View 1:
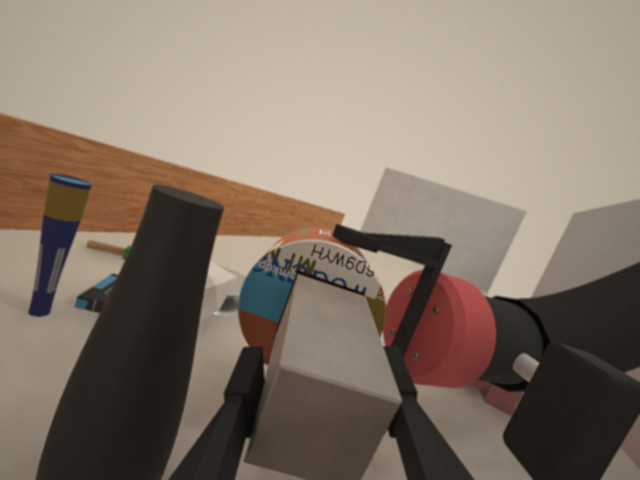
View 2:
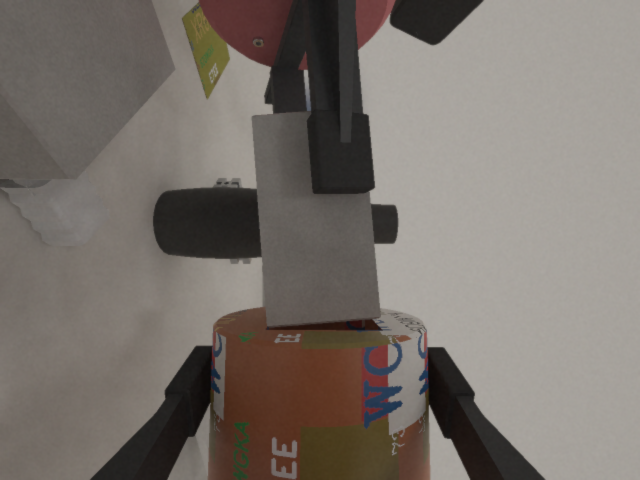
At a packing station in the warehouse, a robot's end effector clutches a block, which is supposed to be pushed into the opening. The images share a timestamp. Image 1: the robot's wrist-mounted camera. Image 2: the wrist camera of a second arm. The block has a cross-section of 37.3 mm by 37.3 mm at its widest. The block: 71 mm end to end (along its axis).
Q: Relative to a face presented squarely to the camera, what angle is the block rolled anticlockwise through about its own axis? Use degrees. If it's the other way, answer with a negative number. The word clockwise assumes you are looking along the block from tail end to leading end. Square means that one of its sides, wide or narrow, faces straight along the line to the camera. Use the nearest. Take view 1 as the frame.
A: -20

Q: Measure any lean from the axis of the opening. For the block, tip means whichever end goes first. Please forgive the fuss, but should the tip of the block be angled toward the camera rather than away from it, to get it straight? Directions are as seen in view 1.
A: No

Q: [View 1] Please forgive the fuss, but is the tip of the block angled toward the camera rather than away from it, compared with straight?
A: Yes

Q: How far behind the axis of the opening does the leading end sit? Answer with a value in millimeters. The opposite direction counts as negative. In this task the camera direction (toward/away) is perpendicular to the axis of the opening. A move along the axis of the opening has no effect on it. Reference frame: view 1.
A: 0.0

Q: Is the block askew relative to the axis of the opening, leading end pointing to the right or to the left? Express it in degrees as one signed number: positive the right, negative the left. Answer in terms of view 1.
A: -1

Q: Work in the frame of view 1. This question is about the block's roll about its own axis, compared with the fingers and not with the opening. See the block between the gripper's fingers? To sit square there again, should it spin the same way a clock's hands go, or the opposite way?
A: It should spin the opposite way to a clock's hands, by 20°.

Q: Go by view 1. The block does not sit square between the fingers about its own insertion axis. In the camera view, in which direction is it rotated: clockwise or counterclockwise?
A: Clockwise

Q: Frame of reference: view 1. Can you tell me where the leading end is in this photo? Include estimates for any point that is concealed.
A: [319, 315]

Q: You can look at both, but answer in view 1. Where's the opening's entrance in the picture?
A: [319, 313]

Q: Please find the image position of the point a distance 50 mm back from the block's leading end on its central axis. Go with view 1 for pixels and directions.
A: [320, 383]

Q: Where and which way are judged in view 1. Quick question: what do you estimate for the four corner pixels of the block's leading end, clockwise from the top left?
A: [298, 275], [363, 296], [339, 353], [277, 333]

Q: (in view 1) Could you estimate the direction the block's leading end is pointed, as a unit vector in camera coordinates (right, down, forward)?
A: [0.00, -0.25, 0.97]

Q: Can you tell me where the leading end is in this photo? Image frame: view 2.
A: [323, 311]

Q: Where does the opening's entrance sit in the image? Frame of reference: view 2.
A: [323, 319]

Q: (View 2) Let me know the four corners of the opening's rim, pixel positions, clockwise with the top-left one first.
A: [280, 310], [365, 311], [383, 330], [264, 329]

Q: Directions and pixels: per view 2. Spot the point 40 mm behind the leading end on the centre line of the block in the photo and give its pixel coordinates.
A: [315, 210]

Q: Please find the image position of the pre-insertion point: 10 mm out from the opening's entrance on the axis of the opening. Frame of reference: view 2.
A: [323, 293]

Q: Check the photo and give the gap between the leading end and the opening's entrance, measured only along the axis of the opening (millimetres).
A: 2.8 mm

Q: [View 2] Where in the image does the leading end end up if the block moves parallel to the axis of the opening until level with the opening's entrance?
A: [323, 319]

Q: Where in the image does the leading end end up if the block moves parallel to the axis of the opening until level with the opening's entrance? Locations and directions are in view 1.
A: [320, 313]

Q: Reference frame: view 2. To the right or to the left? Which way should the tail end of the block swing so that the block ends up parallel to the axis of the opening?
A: Right
